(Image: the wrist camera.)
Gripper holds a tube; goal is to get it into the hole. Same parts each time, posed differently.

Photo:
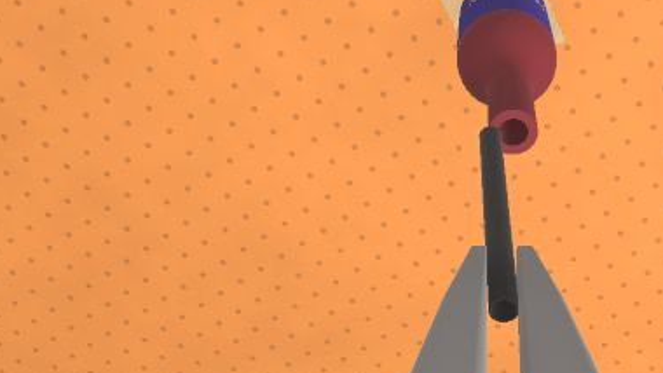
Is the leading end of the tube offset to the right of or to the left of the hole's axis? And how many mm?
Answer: 6.4 mm left
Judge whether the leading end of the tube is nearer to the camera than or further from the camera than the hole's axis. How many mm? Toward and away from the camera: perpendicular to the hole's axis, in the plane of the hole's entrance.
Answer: 0.5 mm nearer
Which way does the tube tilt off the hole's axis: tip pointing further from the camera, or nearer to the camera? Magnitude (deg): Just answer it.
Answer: 2° nearer
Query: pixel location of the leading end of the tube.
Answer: (490,135)
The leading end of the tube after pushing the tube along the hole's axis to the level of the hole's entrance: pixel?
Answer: (490,132)
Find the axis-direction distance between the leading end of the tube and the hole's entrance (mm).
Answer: 2.2

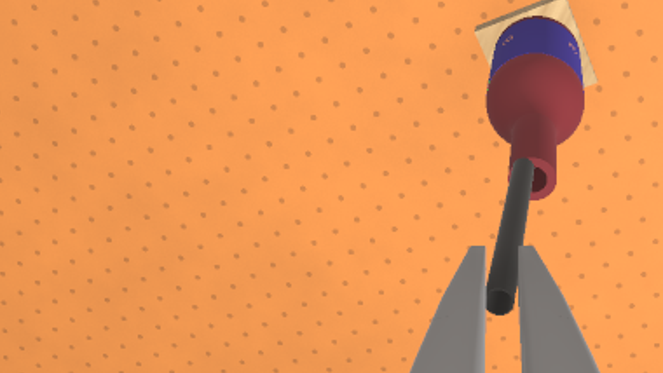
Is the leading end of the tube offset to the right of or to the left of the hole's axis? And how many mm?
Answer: 2.7 mm left
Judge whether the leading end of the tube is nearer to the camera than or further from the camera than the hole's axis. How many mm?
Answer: 3.8 mm nearer
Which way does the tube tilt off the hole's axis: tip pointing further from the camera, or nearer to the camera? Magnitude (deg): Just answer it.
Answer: 6° further
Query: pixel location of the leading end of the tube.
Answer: (523,168)
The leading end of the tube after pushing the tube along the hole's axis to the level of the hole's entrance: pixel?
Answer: (523,167)
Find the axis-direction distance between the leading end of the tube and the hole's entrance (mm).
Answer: 0.5

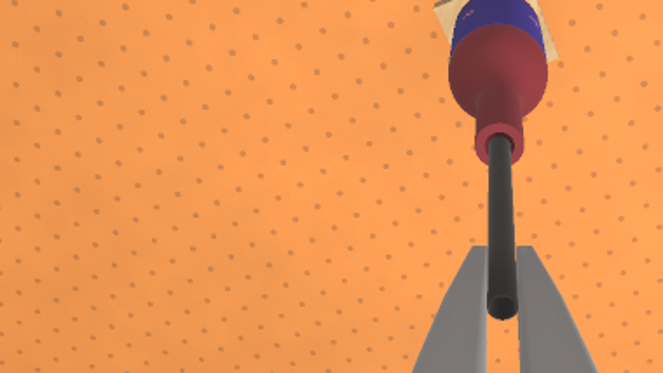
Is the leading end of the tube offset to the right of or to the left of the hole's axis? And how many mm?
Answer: 0.0 mm
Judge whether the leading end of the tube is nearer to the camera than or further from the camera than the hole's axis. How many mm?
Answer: 0.0 mm
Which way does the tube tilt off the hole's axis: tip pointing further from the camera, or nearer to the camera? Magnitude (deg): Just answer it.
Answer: 0°
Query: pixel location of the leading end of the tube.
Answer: (499,146)
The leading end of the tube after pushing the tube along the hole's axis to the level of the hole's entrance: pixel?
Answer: (499,146)
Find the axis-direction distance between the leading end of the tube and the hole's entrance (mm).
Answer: 0.4

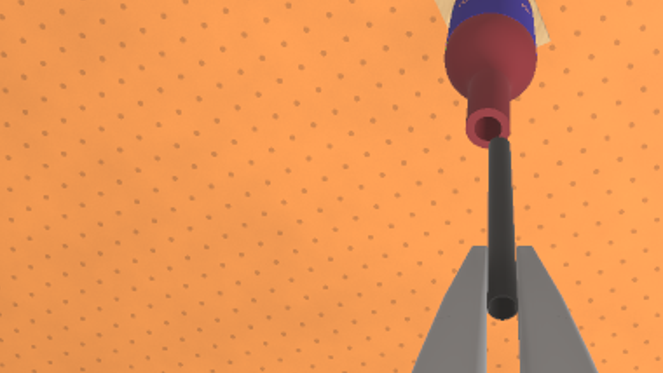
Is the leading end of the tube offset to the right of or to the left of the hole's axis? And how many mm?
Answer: 3.5 mm right
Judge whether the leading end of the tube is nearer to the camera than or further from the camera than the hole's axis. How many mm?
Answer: 6.1 mm nearer
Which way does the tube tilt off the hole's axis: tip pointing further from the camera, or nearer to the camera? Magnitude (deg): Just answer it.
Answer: 2° further
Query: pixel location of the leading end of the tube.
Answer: (499,146)
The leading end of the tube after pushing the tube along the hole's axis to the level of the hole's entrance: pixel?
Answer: (499,111)
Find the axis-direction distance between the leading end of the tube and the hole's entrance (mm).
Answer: 22.6

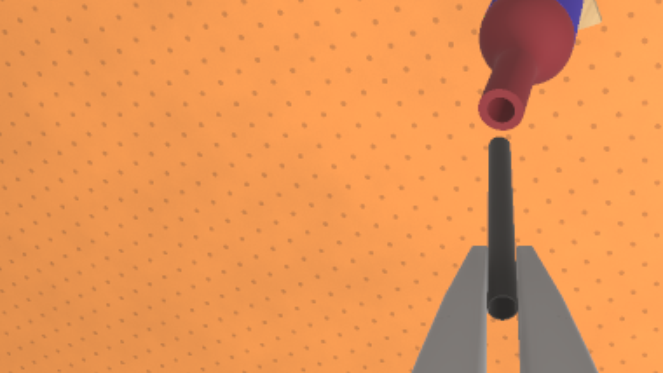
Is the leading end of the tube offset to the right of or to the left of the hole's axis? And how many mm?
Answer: 3.0 mm right
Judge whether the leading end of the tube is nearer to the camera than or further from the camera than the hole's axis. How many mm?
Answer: 0.1 mm further
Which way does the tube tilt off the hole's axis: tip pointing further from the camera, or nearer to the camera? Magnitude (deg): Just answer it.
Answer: 7° further
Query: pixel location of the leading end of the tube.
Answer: (499,146)
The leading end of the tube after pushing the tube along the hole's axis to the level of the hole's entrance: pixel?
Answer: (510,113)
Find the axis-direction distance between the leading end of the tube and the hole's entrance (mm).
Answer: 19.7

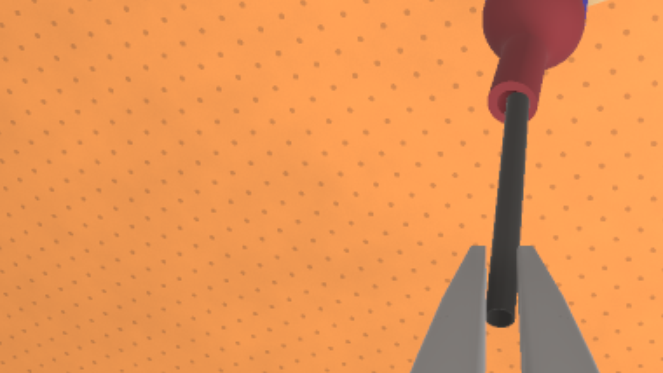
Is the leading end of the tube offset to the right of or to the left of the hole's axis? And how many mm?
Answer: 1.4 mm right
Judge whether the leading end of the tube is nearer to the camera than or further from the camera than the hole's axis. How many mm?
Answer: 3.3 mm nearer
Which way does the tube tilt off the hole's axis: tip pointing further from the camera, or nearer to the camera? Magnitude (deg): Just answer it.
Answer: 6° nearer
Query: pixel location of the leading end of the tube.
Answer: (518,101)
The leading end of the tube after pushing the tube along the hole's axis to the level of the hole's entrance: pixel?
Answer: (519,94)
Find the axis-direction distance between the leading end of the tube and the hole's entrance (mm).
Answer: 3.6
